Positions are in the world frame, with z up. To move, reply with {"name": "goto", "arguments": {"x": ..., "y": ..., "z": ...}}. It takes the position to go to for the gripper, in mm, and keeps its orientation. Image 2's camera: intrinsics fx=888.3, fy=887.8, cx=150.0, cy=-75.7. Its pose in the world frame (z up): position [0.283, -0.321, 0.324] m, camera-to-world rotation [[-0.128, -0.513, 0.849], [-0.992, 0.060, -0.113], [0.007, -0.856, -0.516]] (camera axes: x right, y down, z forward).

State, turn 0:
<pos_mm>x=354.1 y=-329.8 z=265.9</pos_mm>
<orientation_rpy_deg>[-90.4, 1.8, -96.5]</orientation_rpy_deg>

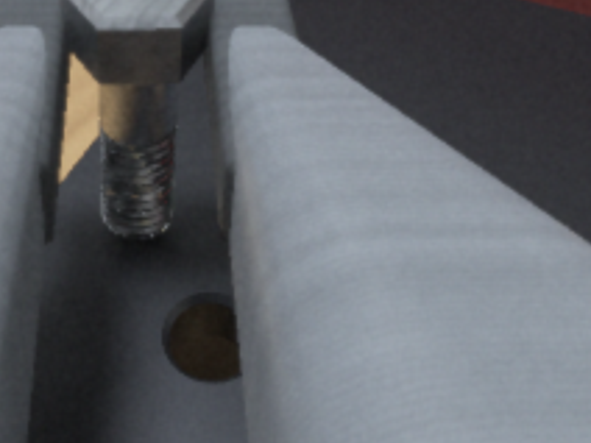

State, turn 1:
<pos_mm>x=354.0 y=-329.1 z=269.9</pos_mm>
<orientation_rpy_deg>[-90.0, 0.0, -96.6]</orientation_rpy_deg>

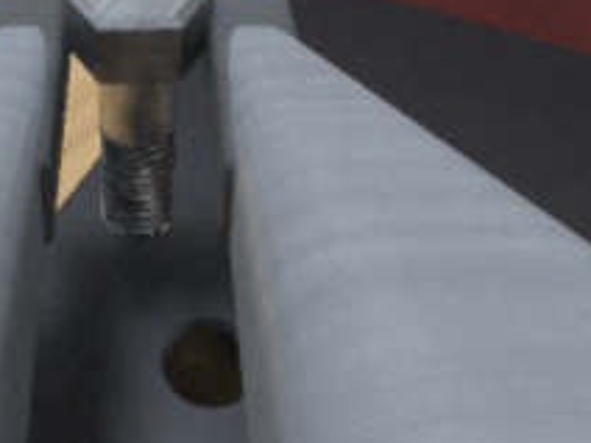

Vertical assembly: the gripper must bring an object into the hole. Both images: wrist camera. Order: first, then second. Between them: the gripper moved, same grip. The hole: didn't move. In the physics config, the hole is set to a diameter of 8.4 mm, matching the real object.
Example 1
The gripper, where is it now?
x=354.0 y=-329.1 z=269.9
